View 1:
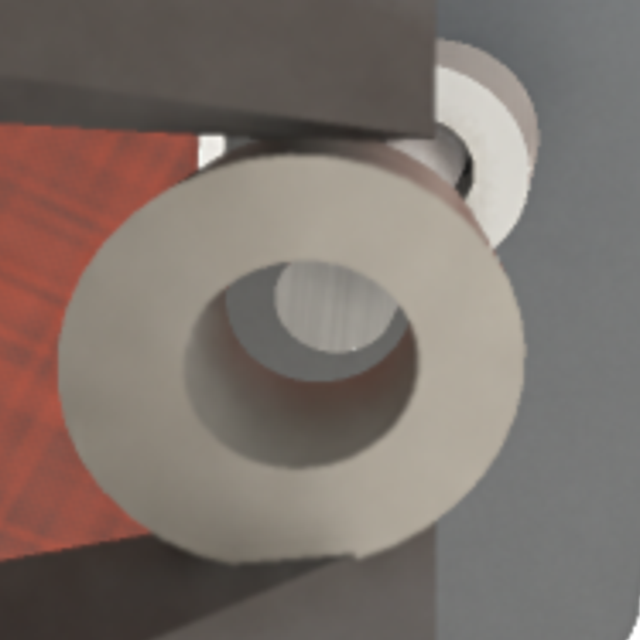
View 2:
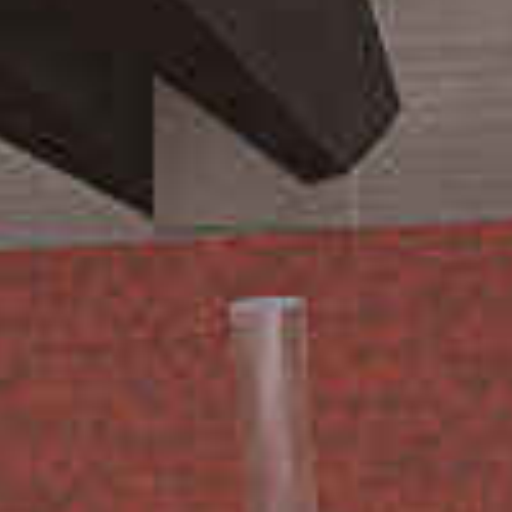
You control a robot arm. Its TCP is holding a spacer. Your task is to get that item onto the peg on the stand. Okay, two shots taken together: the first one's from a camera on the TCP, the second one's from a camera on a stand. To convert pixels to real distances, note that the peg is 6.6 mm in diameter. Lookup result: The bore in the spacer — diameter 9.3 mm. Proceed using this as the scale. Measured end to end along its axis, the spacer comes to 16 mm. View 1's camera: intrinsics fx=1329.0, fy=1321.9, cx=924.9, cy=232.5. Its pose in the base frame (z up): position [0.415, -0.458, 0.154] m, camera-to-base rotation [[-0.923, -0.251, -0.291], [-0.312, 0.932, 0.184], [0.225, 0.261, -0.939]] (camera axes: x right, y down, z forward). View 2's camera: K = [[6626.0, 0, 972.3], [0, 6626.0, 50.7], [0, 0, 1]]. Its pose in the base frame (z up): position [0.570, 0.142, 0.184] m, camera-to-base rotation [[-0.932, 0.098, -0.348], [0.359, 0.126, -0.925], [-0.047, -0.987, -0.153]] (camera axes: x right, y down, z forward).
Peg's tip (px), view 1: (335, 299)
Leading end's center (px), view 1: (321, 298)
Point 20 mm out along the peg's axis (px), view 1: (250, 435)
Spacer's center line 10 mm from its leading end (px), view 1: (312, 336)
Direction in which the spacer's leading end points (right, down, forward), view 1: [-0.37, -0.13, 0.92]
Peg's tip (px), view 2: (267, 303)
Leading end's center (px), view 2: (256, 231)
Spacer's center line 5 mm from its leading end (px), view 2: (256, 176)
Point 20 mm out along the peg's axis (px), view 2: (253, 84)
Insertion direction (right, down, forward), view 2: [0.05, 0.99, 0.15]
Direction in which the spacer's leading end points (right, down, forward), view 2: [0.00, 1.00, -0.04]
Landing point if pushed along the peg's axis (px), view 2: (260, 299)
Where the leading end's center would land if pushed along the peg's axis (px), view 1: (343, 266)
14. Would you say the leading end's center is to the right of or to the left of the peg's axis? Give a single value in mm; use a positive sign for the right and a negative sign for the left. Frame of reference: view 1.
1
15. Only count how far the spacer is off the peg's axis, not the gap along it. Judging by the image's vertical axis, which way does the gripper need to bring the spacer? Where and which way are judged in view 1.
Down
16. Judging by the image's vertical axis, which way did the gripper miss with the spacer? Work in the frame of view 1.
Up
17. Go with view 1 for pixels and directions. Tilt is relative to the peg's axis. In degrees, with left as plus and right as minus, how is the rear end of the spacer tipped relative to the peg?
-9°
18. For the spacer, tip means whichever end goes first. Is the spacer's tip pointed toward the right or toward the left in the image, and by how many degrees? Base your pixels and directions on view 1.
Toward the left, 9°
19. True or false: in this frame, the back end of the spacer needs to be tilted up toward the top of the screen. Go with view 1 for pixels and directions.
False
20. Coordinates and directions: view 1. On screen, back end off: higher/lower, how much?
Higher, 7°
